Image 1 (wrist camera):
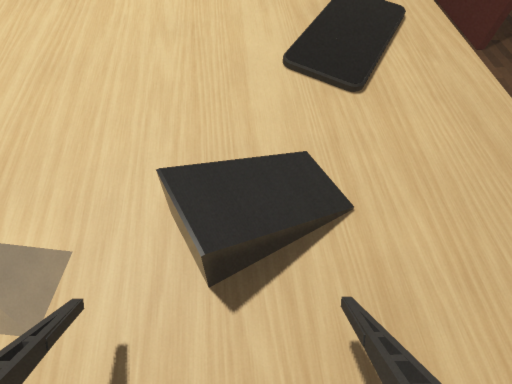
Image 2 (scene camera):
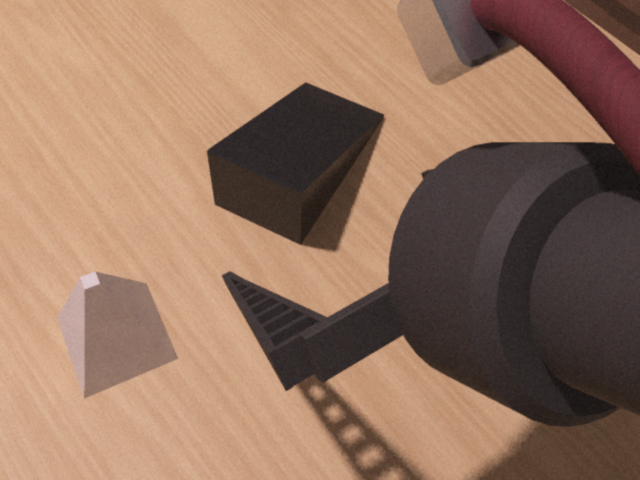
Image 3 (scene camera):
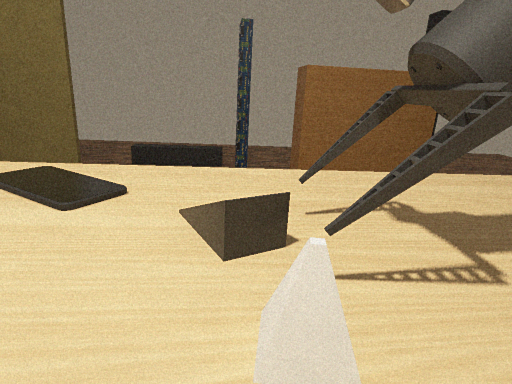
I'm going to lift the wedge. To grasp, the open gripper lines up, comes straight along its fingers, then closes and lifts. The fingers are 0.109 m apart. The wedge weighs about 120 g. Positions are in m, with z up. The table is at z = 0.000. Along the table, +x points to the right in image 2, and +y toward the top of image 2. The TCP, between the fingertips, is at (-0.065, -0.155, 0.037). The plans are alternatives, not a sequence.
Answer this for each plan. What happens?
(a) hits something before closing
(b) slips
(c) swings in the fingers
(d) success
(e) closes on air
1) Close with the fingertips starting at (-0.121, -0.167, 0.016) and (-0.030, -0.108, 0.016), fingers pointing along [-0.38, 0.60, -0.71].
b
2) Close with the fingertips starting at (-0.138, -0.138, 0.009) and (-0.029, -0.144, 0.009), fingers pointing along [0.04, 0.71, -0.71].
b
